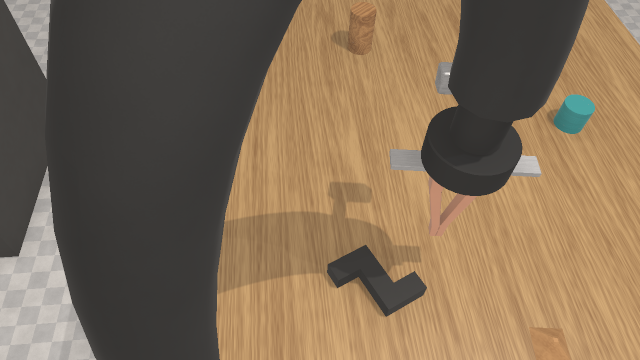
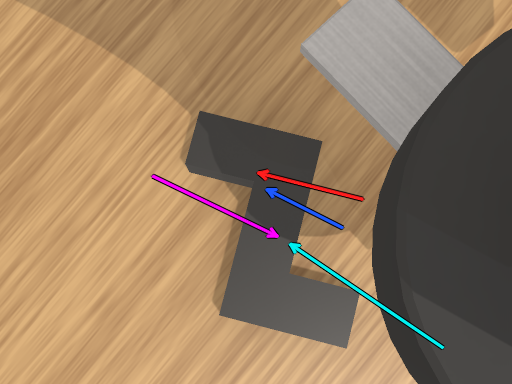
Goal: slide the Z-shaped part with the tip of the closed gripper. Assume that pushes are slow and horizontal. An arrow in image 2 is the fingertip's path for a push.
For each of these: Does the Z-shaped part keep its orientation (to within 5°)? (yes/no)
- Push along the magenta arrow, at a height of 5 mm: yes
